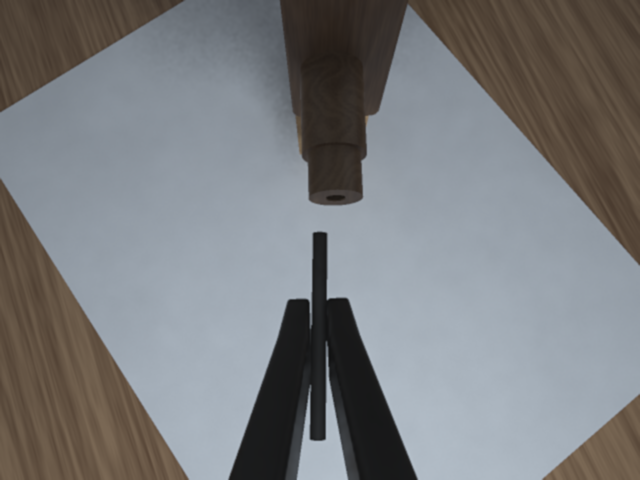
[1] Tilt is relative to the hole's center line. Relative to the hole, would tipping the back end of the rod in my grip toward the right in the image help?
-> Yes

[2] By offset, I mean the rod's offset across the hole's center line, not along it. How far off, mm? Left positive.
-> 5.7 mm

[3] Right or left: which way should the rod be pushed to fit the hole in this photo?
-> It should be pushed to the right.

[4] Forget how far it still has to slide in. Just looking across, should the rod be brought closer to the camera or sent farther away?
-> closer

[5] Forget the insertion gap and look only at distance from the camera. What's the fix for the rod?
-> Move it toward the camera.

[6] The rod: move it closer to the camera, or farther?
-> Closer
